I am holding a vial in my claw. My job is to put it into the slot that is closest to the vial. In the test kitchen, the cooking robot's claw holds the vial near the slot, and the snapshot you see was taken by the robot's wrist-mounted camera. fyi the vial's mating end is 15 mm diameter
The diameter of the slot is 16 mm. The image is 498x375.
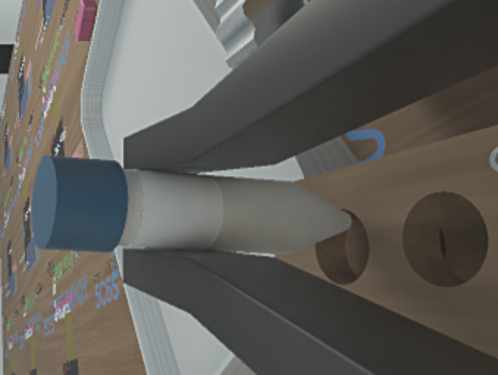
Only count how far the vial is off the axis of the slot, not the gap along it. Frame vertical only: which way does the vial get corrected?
Toward the bottom

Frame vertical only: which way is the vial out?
Toward the top

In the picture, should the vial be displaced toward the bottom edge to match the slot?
Yes

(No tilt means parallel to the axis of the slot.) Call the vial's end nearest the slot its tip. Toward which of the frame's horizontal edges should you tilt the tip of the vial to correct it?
Toward the top edge

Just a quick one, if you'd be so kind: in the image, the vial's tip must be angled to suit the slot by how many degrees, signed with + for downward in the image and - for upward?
-3.0°

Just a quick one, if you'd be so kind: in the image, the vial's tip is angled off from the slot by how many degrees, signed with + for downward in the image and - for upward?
+3.0°

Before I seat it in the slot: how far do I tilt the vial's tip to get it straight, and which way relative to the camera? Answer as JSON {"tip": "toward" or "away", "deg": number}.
{"tip": "toward", "deg": 5.3}

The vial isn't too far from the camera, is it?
No, it isn't.
